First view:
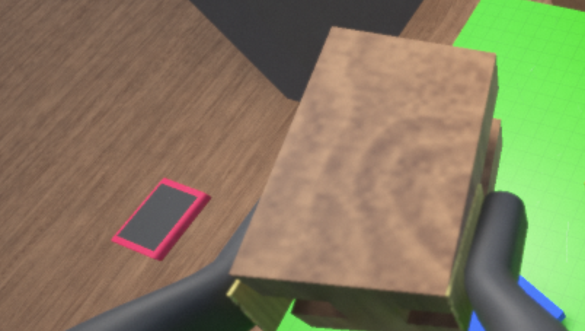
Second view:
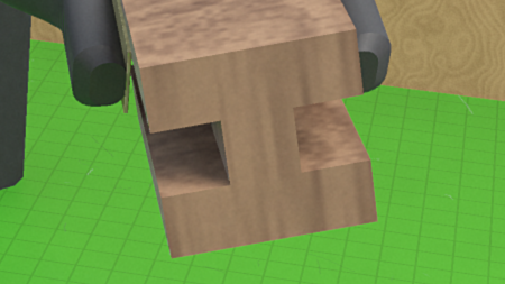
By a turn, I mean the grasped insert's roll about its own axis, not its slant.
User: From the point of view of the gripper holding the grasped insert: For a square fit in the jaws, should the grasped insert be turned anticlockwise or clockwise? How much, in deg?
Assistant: Anticlockwise, 9°
